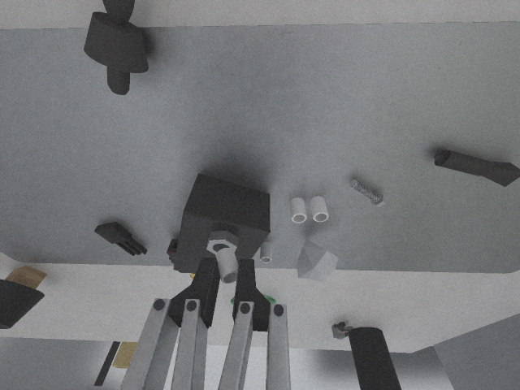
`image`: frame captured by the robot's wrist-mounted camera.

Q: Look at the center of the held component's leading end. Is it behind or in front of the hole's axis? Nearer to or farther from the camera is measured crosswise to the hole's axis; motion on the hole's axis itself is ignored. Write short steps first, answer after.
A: Leading end at [225, 253], hole at [221, 248]
Gap along the axis ≈ 6.4 mm
Pushed straight in, it lands at [226, 244]
Its miss has a component of 4.4 px toward the viewer
Scale that way ≈ 0.83 px/mm
Offset = 4.4 / 0.83 = 5.3 mm
Answer: In front
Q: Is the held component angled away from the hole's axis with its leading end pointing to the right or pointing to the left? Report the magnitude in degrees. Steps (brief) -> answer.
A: Leading end at [225, 253]
10 mm back along its center line: [228, 267]
If it were straight, that would be at [222, 269]
The difference has a component of 5.8 px to the right
At about 1.73 px/mm, that's 5.8 / 1.73 = 3.4 mm
Its back end leans asin(3.4 / 10) = 20° that way, so its leading end points to the left
Answer: 20° left
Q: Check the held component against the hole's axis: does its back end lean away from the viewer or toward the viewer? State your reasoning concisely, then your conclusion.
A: Leading end at [225, 253]
10 mm back along its center line: [228, 267]
If it were straight, that would be at [222, 269]
The difference has a component of 1.3 px toward the viewer
At about 0.8 px/mm, that's 1.3 / 0.8 = 1.6 mm
Its back end leans asin(1.6 / 10) = 9° that way, so its leading end points away from the viewer
Answer: Toward
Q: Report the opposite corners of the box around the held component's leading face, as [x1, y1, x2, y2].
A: [215, 247, 233, 259]
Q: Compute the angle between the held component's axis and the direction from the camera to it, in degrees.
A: 54
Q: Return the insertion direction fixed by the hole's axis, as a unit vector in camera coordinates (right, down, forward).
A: [0.03, -0.69, 0.72]
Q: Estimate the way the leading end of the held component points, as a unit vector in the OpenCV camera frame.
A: [-0.33, -0.59, 0.74]
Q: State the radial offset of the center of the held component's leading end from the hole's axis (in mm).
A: 6.0
